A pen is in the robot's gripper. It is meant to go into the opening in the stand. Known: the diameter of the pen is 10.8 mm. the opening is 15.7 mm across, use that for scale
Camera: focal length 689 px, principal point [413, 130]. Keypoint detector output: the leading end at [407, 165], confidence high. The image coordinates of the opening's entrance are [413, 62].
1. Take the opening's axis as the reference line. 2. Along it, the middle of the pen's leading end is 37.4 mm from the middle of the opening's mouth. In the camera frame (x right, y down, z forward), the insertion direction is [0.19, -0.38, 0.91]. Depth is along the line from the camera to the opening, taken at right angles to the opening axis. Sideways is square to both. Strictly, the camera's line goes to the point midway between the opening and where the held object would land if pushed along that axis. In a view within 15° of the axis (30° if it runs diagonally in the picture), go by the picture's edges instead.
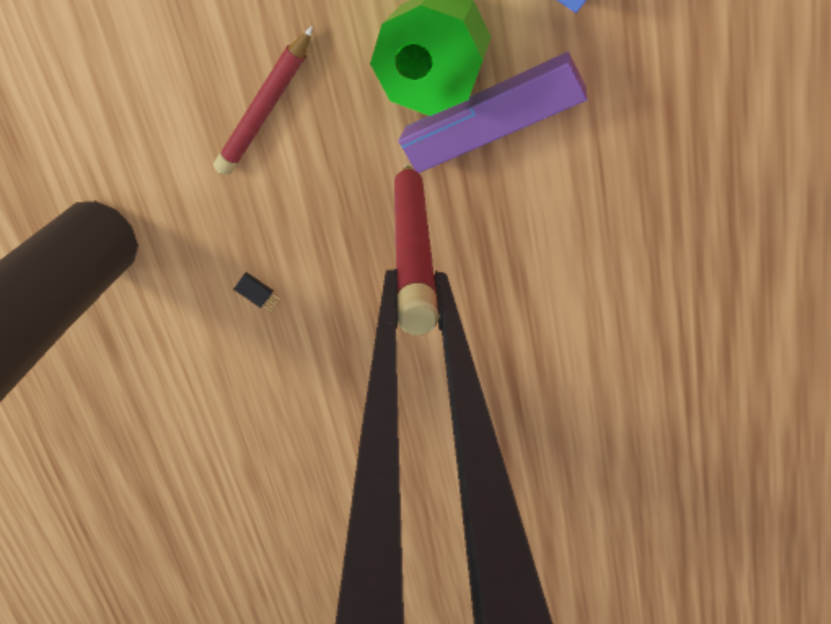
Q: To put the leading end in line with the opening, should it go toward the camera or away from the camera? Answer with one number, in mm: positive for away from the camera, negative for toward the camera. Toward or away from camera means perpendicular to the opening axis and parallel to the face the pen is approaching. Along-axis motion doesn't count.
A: -24.8
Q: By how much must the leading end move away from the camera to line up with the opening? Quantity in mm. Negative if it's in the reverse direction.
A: -24.8
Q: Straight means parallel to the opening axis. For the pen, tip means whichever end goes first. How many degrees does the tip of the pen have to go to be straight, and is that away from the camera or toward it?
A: 7°, toward the camera
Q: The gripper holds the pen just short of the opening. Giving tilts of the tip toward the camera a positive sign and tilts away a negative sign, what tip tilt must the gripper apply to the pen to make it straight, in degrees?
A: +7°
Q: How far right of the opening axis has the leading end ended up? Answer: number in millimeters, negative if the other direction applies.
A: +18.1
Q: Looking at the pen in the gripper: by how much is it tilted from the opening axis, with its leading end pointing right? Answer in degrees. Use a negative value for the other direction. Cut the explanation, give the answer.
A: -11
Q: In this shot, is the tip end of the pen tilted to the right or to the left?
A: It's tilted to the left.
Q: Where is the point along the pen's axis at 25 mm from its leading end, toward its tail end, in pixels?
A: [409, 193]
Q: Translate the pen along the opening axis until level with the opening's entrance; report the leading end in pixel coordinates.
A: [424, 129]
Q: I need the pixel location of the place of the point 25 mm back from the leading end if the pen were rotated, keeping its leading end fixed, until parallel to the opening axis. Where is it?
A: [393, 194]
